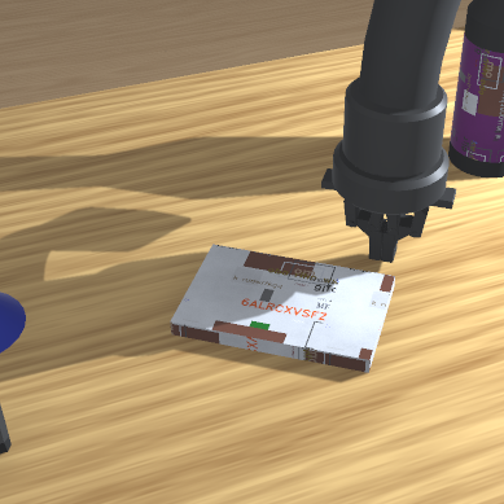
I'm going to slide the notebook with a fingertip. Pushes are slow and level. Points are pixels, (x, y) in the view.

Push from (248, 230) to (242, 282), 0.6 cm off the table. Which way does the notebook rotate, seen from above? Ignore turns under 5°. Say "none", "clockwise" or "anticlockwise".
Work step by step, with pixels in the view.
In the view, it goes mostly down.
The center of mass is at (286, 304).
The push's line passes left of the center of mass.
Pushing down, left of the center of mass, turns it counterclockwise.
Answer: anticlockwise
